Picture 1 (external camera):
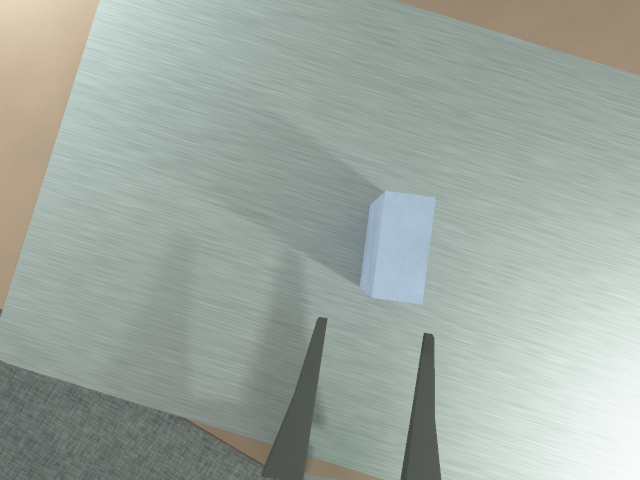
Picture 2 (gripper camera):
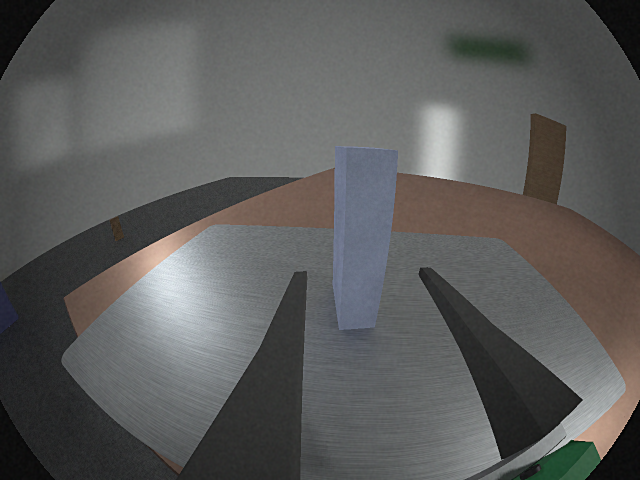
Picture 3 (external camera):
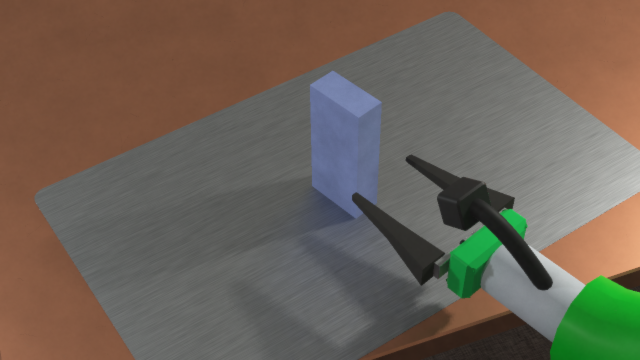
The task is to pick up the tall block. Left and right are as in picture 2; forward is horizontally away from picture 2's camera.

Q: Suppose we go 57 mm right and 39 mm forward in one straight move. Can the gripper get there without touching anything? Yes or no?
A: No
